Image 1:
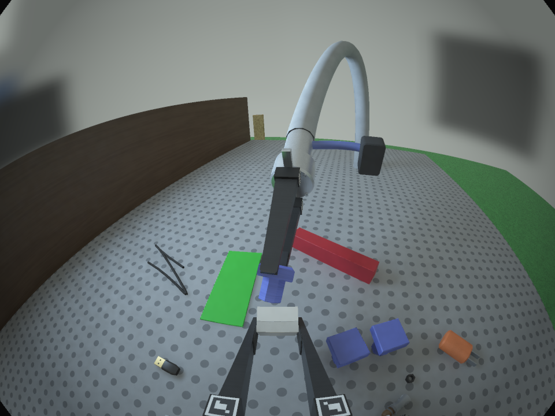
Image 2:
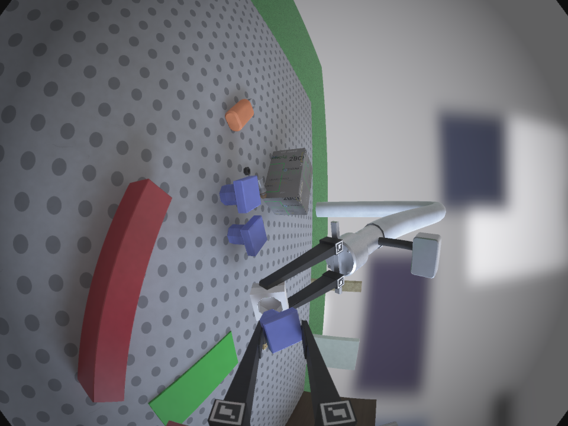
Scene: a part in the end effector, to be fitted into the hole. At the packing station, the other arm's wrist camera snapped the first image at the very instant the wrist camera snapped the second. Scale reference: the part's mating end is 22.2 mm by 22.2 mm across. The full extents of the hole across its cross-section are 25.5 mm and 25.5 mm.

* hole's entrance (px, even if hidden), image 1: [277, 310]
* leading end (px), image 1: [269, 299]
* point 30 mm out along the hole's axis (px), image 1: [277, 282]
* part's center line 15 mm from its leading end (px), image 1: [272, 285]
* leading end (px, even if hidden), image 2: [270, 319]
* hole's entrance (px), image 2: [269, 307]
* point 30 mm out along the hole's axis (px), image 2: [268, 325]
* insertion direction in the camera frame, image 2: [0.00, -0.21, 0.98]
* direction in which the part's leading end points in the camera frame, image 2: [-0.43, 0.09, 0.90]
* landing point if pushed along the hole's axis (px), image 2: [270, 312]
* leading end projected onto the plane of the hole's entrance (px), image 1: [269, 310]
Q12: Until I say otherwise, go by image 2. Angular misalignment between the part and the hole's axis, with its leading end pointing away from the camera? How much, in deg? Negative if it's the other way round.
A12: 20
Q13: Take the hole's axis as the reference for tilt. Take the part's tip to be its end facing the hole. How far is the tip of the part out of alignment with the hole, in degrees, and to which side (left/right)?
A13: 24 degrees, left
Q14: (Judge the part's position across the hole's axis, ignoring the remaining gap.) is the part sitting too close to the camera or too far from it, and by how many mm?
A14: too far from the camera, 7.6 mm
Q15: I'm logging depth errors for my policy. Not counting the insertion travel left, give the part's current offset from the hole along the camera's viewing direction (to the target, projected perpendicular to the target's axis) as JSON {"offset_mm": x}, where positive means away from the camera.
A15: {"offset_mm": 7.6}
